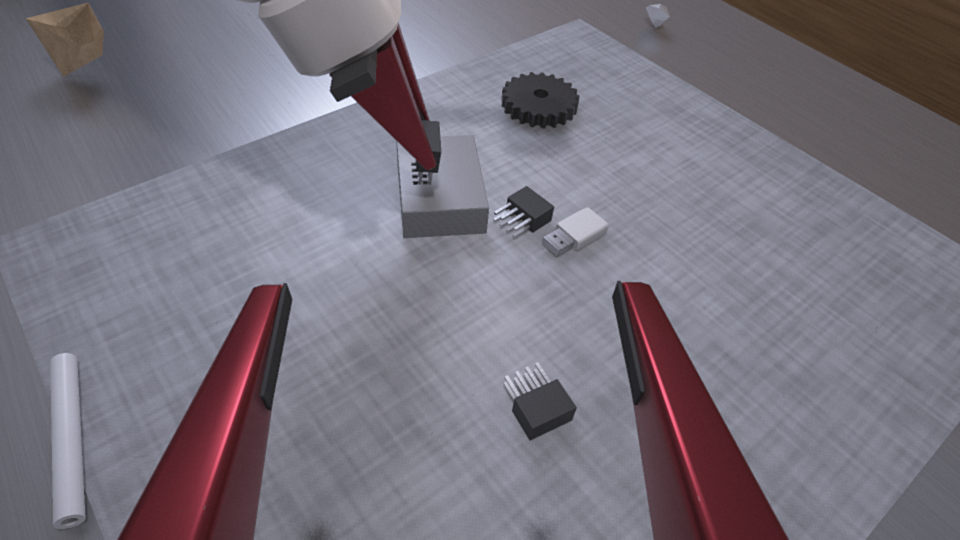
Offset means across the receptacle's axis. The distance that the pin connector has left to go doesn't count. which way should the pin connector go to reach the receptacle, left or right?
left
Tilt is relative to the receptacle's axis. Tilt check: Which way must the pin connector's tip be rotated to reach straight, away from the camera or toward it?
The tip must be rotated 7° toward the camera.
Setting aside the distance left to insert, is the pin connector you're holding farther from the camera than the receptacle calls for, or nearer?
Nearer
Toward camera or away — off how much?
5 mm toward the camera.
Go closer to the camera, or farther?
Farther.
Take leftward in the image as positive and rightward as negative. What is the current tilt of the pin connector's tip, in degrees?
6°
